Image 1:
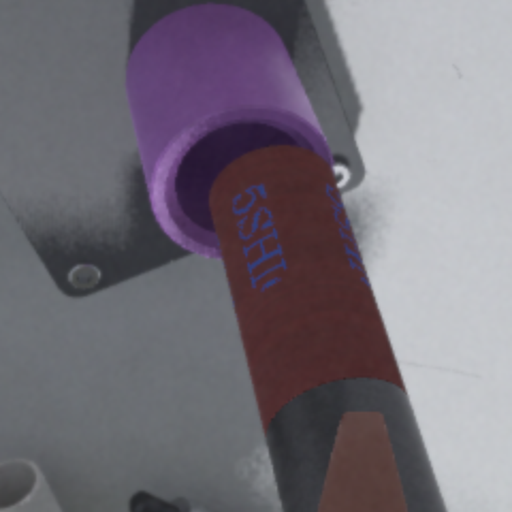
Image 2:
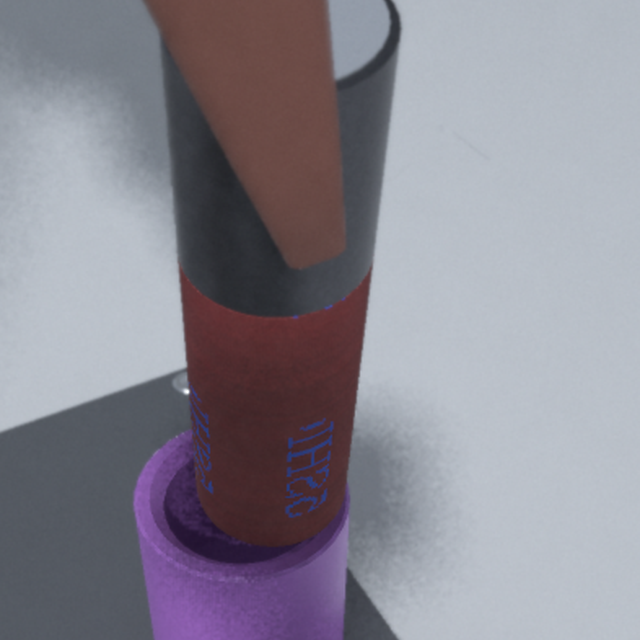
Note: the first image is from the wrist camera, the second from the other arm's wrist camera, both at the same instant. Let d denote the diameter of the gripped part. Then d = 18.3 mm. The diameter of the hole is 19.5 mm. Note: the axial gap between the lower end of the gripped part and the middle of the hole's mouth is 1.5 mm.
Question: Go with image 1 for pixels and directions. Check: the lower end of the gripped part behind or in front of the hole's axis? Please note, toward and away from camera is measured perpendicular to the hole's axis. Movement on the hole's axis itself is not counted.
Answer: behind
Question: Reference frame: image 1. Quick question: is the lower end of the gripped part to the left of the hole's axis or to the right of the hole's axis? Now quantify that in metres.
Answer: 0.0035 m right
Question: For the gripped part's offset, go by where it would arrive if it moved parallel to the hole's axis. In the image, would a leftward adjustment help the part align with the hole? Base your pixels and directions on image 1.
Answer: Yes
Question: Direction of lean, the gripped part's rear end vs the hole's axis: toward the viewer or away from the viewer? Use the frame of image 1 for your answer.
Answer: away
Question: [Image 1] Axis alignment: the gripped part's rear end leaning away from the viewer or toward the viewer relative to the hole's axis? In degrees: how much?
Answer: 9.4° away
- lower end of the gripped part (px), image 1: x=272, y=191
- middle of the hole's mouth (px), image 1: x=244, y=186
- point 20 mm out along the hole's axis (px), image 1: x=272, y=271
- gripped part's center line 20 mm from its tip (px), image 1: x=301, y=295
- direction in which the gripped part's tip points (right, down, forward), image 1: [-0.24, -0.72, 0.65]
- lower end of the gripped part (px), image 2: x=270, y=482
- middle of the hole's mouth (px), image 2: x=241, y=492
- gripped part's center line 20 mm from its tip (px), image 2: x=272, y=383
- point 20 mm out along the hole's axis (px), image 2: x=235, y=373
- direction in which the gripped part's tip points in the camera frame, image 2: [0.05, 0.60, 0.80]
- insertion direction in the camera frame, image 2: [0.06, 0.72, 0.69]
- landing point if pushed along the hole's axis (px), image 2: x=271, y=490
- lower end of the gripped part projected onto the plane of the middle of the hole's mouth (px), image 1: x=269, y=185
